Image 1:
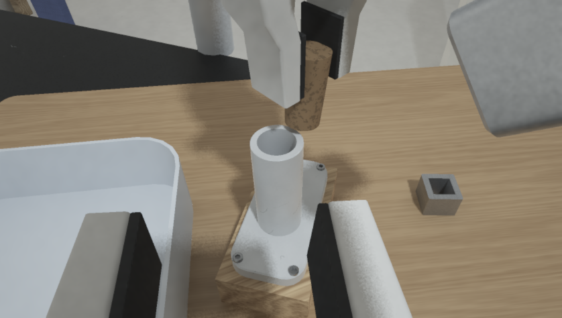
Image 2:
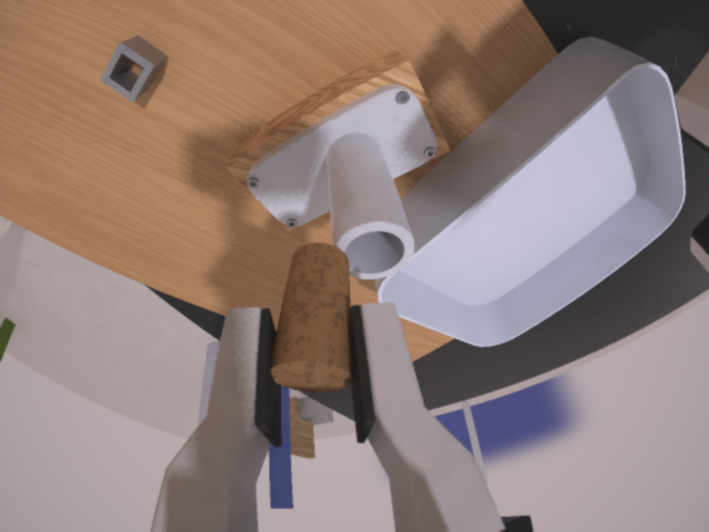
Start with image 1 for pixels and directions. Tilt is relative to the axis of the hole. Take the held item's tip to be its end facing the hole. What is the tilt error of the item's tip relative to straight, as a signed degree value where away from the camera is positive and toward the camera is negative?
-4°
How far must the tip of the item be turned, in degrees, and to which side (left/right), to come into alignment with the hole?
4 degrees, right
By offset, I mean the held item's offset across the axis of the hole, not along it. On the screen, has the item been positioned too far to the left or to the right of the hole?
It has been positioned too far to the right.
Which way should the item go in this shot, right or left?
It should go left.
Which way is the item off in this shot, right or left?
It's off to the right.
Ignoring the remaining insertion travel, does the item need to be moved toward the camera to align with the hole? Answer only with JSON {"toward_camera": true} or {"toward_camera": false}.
{"toward_camera": true}
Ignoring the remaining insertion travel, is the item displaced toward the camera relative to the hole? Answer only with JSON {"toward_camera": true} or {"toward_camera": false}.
{"toward_camera": false}
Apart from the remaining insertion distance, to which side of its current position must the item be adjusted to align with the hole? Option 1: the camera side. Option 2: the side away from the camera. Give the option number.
1
